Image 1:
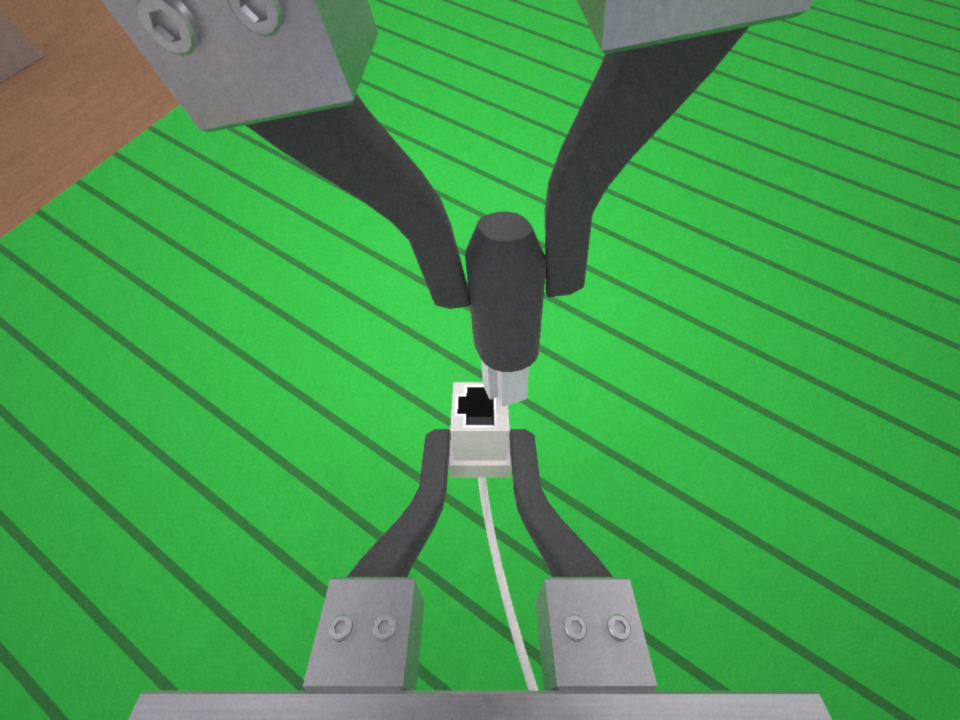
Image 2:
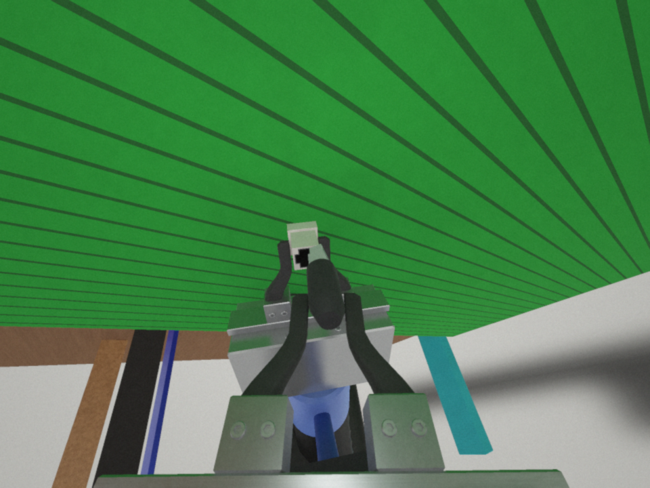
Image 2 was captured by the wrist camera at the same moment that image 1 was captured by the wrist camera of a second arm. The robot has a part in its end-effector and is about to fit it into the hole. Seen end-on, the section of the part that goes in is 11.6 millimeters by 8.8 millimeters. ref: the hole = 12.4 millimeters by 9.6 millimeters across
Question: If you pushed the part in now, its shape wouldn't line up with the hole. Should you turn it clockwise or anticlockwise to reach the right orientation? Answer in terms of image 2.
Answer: Turn it clockwise.
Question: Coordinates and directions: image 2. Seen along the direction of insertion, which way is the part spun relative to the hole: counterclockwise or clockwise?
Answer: It's spun counterclockwise.
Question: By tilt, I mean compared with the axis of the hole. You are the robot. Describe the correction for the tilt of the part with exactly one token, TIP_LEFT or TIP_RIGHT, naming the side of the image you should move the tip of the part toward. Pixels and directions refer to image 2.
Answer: TIP_LEFT
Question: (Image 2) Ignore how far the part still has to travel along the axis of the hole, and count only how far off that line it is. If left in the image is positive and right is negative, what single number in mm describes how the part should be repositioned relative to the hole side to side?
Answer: +7.3 mm
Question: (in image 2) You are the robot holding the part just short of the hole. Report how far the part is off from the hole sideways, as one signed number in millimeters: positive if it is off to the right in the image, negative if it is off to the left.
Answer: +7.3 mm
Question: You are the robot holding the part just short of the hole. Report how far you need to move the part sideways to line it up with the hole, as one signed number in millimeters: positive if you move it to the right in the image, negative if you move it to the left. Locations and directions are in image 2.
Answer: -7.3 mm
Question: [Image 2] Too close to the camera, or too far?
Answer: Too close.
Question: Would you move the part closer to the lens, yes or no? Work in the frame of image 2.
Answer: No
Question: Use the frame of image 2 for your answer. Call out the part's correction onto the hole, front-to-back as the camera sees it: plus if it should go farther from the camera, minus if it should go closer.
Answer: +3.2 mm
